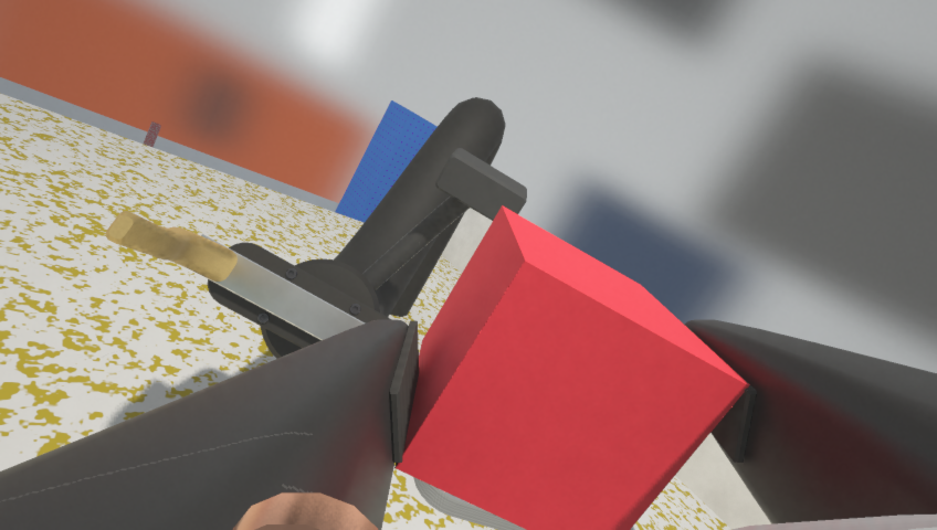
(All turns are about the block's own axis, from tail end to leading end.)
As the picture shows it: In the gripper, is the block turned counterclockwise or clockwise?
clockwise

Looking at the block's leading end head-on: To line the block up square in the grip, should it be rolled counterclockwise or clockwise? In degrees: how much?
clockwise, 30°

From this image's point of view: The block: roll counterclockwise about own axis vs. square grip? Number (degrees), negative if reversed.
-30

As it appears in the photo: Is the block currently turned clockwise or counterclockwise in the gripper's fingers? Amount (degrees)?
clockwise, 30°
